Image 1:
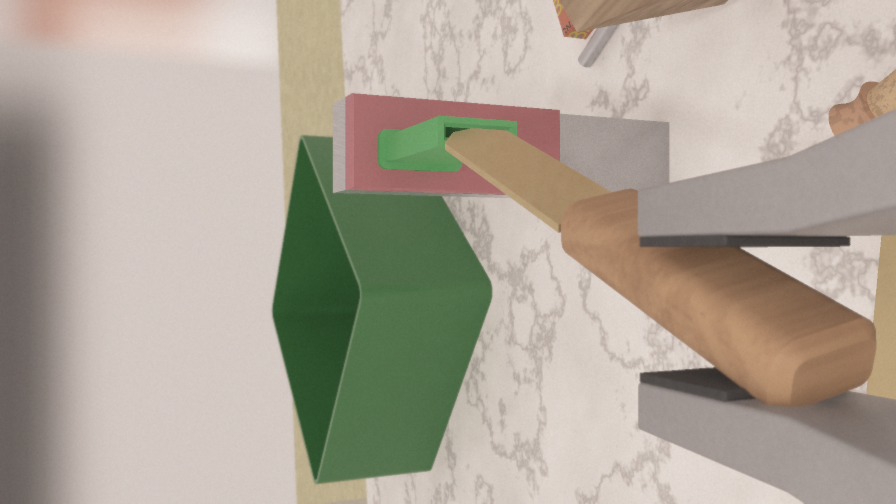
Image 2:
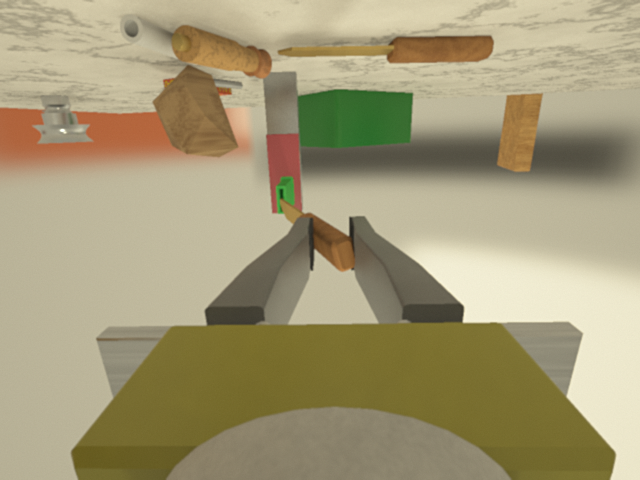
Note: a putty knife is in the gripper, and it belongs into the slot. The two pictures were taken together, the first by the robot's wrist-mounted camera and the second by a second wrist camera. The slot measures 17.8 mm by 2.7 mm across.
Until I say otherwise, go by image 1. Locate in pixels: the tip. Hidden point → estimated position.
(463, 131)

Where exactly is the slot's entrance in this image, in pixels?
(478, 133)

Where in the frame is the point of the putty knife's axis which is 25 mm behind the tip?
(506, 159)

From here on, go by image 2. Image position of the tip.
(281, 206)

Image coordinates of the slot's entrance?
(281, 200)

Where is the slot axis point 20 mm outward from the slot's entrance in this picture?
(277, 205)

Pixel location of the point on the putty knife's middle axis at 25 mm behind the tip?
(290, 213)

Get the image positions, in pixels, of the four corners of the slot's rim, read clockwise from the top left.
(279, 189), (282, 189), (284, 210), (280, 210)

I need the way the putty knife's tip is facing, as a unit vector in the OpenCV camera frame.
[-0.36, -0.28, 0.89]

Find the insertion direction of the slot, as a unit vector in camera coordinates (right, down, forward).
[0.03, -0.32, 0.95]

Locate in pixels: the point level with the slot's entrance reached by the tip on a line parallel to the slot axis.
(282, 206)

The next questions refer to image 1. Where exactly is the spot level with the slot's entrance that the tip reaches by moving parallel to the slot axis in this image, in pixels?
(460, 132)

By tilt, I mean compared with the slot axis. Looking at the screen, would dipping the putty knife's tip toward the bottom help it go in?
Yes

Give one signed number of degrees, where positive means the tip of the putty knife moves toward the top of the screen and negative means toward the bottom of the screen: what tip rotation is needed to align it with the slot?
-21

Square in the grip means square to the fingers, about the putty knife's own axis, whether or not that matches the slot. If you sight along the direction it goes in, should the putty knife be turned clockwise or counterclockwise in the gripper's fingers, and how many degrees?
Clockwise, 14 degrees

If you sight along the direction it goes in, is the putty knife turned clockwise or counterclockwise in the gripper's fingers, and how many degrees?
Counterclockwise, 14 degrees

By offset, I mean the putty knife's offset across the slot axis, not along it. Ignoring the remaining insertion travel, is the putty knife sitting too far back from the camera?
No.

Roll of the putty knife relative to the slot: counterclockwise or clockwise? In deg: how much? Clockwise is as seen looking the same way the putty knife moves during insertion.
Counterclockwise, 14 deg

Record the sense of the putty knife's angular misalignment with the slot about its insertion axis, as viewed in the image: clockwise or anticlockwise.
anticlockwise

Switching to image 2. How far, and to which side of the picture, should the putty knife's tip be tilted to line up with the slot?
22° to the right

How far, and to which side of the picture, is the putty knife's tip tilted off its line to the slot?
22° to the left

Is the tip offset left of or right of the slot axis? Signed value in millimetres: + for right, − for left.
+0.2

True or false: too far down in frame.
True
